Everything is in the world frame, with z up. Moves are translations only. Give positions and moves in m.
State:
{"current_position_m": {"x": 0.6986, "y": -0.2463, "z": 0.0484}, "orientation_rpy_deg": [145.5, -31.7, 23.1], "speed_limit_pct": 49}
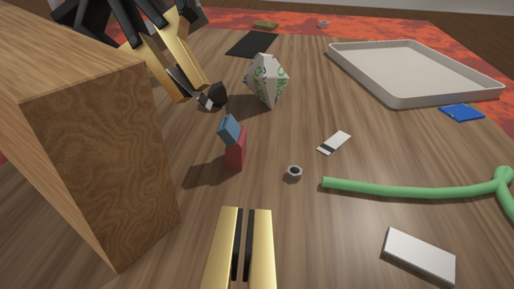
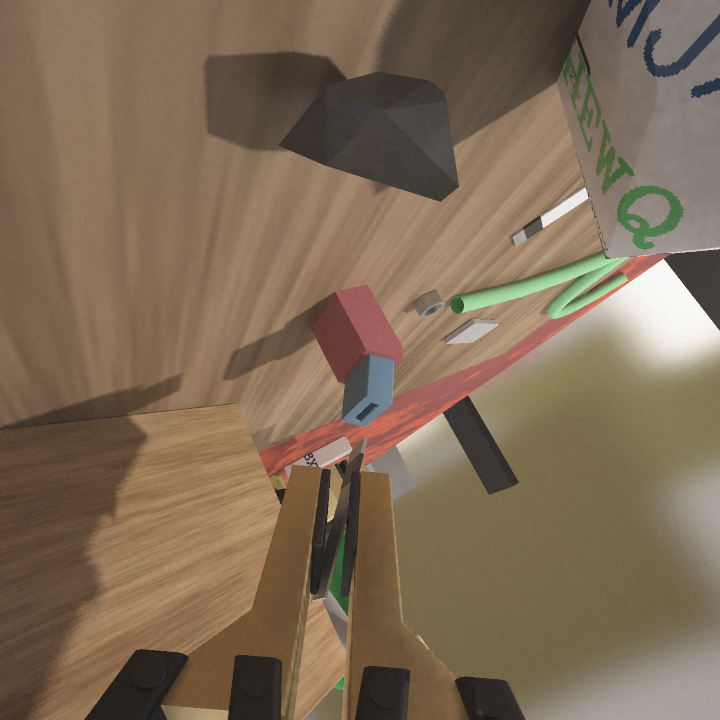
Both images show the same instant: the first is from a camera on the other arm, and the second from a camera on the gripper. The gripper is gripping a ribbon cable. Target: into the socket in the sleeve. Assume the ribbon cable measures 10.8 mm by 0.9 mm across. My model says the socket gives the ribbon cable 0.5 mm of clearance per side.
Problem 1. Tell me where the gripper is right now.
{"x": 0.6986, "y": -0.2463, "z": 0.0484}

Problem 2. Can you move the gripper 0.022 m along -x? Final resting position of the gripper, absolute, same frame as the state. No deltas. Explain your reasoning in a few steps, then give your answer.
Now at {"x": 0.6986, "y": -0.2463, "z": 0.0484}
Move by {"x": -0.0220, "y": 0.0000, "z": 0.0000}
x: 0.6986 - 0.0220 = 0.6766
y: -0.2463 + 0.0000 = -0.2463
z: 0.0484 + 0.0000 = 0.0484
=> {"x": 0.6766, "y": -0.2463, "z": 0.0484}

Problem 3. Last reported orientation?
[145.5, -31.7, 23.1]
